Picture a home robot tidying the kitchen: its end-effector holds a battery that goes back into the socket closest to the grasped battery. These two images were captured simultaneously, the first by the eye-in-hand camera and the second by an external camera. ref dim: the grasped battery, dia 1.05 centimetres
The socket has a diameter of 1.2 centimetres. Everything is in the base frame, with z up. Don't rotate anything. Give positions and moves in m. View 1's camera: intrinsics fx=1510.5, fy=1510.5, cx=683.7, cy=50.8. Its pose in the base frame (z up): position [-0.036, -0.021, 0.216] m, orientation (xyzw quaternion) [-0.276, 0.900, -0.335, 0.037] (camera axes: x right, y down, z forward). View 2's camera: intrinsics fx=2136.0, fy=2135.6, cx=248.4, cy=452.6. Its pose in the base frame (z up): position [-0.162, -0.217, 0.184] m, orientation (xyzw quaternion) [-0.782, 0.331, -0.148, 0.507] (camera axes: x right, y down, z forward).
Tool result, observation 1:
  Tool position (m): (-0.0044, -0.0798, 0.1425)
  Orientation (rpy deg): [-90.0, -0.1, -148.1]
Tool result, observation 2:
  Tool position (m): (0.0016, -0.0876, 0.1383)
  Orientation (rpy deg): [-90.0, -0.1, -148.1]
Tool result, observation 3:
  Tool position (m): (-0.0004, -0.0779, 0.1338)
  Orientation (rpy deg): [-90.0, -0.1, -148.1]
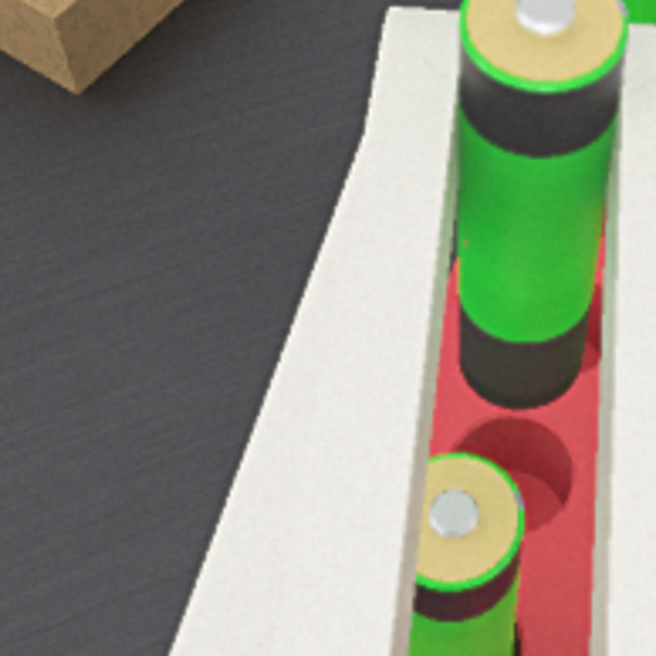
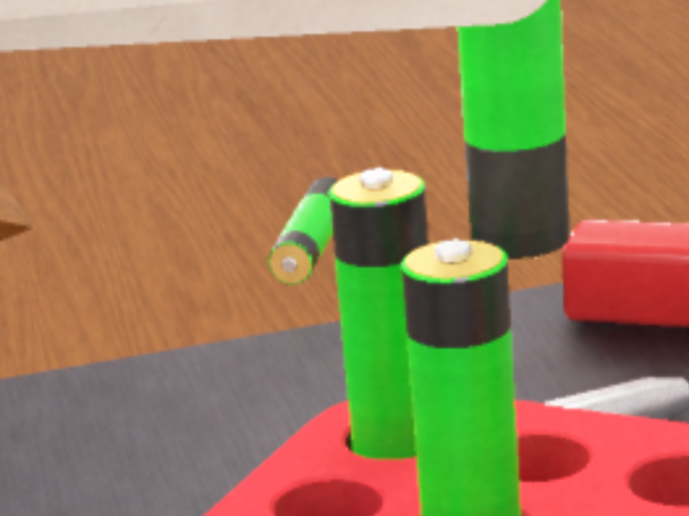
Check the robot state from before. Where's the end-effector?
(-0.0004, -0.0779, 0.1338)

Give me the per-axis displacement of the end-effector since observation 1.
(0.0040, 0.0019, -0.0087)

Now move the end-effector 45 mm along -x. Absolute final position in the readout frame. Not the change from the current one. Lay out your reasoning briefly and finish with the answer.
Now at (-0.0004, -0.0779, 0.1338)
Move by (-0.0450, 0.0000, 0.0000)
x: -0.0004 - 0.0450 = -0.0454
y: -0.0779 + 0.0000 = -0.0779
z: 0.1338 + 0.0000 = 0.1338
Answer: (-0.0454, -0.0779, 0.1338)
